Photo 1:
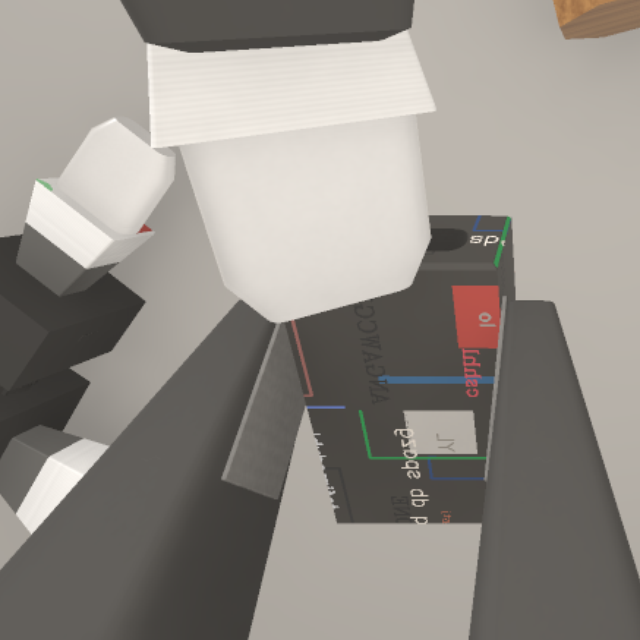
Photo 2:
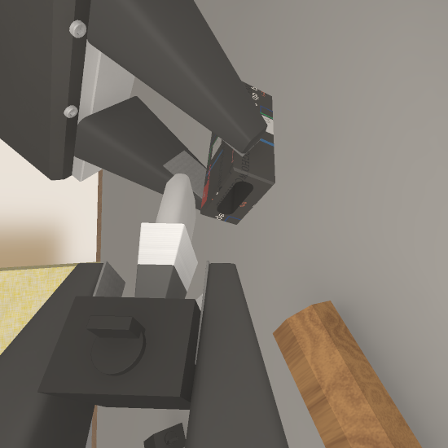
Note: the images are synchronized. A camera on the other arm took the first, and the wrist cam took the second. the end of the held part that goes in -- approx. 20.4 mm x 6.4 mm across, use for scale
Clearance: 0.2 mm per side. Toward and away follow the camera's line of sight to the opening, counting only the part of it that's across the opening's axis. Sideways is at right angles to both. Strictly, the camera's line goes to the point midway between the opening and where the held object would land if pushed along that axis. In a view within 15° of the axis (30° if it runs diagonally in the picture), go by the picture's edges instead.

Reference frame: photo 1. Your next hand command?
Twist the held part 29 deg clockwise, as seen from its rear end. Shift the held part 7 mm right and 16 mm farther from the camera. Then push it straight in.
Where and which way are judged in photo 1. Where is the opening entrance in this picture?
(394, 239)
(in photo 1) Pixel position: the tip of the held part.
(342, 294)
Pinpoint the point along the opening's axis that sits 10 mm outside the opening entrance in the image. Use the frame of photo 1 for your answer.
(384, 173)
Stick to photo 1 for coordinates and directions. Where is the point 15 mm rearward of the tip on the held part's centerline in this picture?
(315, 169)
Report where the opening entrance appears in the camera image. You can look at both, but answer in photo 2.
(234, 199)
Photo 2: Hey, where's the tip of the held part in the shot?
(185, 189)
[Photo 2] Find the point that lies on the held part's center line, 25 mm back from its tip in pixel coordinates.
(169, 257)
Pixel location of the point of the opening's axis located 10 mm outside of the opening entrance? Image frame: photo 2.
(232, 222)
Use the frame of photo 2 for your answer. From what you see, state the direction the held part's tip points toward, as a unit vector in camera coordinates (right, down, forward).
[0.03, -0.79, 0.61]
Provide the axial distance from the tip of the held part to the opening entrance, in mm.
3
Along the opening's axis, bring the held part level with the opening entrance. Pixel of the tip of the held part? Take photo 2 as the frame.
(186, 183)
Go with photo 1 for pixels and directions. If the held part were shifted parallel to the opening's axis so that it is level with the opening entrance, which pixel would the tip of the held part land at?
(346, 313)
